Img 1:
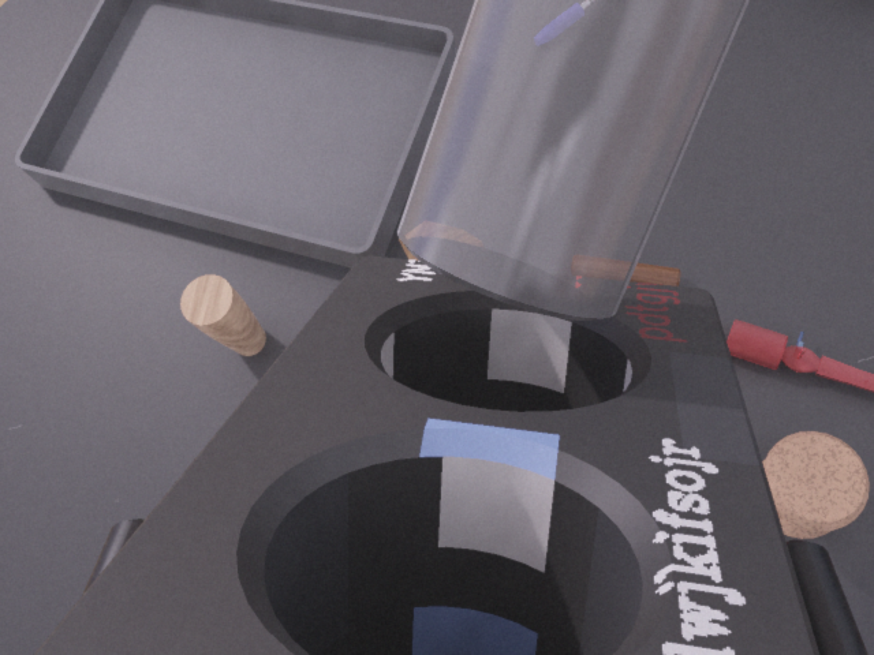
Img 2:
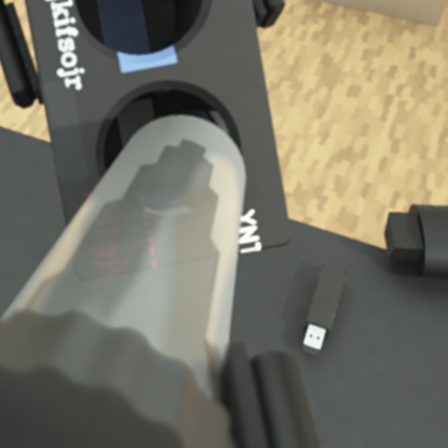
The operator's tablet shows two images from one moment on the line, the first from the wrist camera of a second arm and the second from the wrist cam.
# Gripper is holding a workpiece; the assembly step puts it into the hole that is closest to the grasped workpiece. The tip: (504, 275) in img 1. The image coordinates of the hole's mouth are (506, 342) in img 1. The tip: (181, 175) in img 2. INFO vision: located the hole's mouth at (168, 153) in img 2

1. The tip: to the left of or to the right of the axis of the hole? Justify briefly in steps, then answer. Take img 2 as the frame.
Tip at (181, 175), hole at (168, 153)
Gap along the axis ≈ 6.6 mm
Pushed straight in, it lands at (177, 173)
Its miss has a component of 9.3 px right
Scale that way ≈ 4.25 px/mm
Offset = 9.3 / 4.25 = 2.2 mm
Answer: Right
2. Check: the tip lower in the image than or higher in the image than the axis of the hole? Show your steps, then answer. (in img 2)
Tip at (181, 175), hole at (168, 153)
Gap along the axis ≈ 6.6 mm
Pushed straight in, it lands at (177, 173)
Its miss has a component of 19.9 px toward the bottom of the picture
Scale that way ≈ 4.23 px/mm
Offset = 19.9 / 4.23 = 4.7 mm
Answer: Lower
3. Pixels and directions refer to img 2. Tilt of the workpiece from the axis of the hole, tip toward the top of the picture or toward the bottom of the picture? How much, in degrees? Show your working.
Tip at (181, 175)
50 mm back along its center line: (149, 257)
If it were straight, that would be at (223, 203)
The difference has a component of 56.5 px toward the bottom of the picture
At about 5.98 px/mm, that's 56.5 / 5.98 = 9.4 mm
Its tail end leans asin(9.4 / 50) = 11° that way, so its tip points toward the top of the picture
Answer: Up, 11°
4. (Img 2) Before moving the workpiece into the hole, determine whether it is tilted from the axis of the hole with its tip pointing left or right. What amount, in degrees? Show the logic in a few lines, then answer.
Tip at (181, 175)
50 mm back along its center line: (149, 257)
If it were straight, that would be at (223, 203)
The difference has a component of 71.4 px left
At about 6.05 px/mm, that's 71.4 / 6.05 = 11.8 mm
Its tail end leans asin(11.8 / 50) = 14° that way, so its tip points right
Answer: Right, 14°
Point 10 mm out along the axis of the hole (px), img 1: (512, 264)
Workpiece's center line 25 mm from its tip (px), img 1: (580, 76)
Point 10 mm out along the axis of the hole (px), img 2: (173, 155)
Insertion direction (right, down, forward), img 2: [0.02, -0.06, 1.00]
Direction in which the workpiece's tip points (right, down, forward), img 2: [0.26, -0.25, 0.93]
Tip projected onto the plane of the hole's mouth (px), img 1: (500, 324)
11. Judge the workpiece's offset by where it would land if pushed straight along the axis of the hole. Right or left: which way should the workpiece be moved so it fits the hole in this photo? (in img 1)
right
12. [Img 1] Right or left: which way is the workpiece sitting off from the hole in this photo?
left
